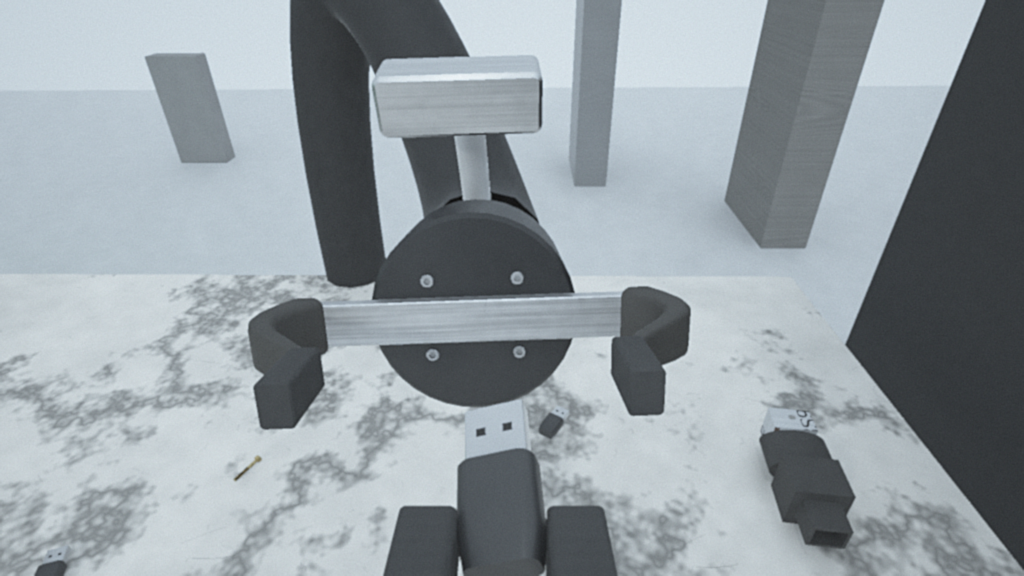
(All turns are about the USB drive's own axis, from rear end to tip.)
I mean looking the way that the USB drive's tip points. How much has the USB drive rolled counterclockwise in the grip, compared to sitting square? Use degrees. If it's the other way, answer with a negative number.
15.5
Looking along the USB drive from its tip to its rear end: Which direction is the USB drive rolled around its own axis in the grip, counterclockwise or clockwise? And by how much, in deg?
clockwise, 15.5 deg
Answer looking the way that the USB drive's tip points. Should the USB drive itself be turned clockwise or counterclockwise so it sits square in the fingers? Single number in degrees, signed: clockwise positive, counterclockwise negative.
15.5
